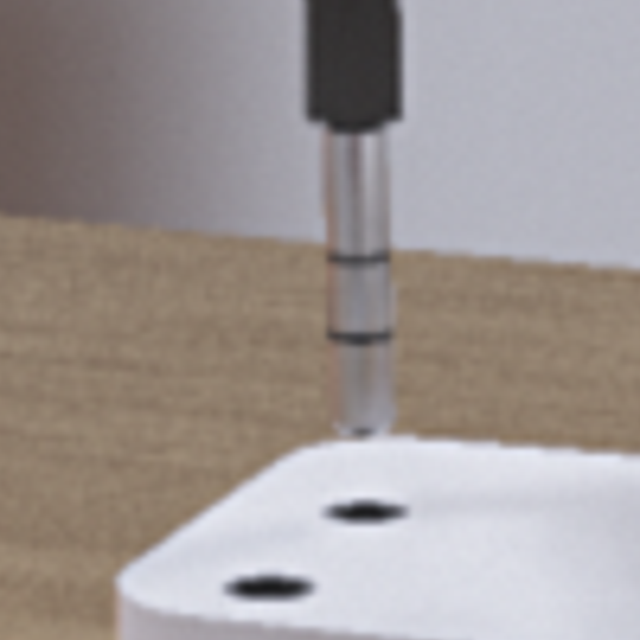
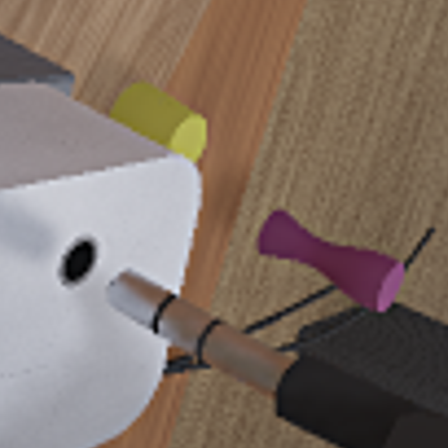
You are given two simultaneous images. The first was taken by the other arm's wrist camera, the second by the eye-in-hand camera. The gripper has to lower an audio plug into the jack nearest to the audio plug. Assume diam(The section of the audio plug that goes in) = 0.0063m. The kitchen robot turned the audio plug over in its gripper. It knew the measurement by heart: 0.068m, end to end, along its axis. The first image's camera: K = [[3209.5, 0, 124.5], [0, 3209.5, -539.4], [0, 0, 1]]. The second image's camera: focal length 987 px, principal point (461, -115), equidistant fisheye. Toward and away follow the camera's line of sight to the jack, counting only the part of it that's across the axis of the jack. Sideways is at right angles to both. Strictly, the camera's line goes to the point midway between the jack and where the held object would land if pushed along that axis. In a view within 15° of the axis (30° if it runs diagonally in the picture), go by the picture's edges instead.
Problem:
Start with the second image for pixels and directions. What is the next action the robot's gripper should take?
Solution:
It's lined up and straight, so guide it straight in.
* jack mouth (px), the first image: (365, 512)
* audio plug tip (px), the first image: (363, 431)
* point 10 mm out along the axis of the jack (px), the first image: (362, 407)
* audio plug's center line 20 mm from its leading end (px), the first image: (357, 222)
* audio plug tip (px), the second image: (117, 285)
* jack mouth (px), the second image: (78, 261)
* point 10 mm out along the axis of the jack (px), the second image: (129, 292)
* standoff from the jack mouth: 8 mm
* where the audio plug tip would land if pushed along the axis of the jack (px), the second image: (78, 261)
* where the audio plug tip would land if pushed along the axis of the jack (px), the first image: (365, 512)
